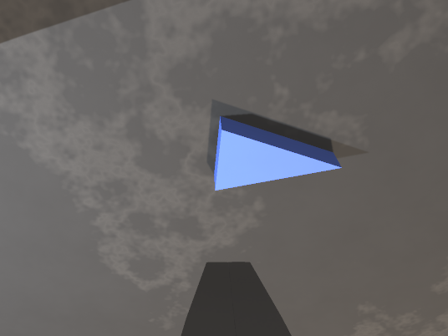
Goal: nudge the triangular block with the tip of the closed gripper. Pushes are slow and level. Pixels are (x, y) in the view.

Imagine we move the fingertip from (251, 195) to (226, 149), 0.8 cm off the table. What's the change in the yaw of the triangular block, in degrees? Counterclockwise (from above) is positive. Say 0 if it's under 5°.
-36
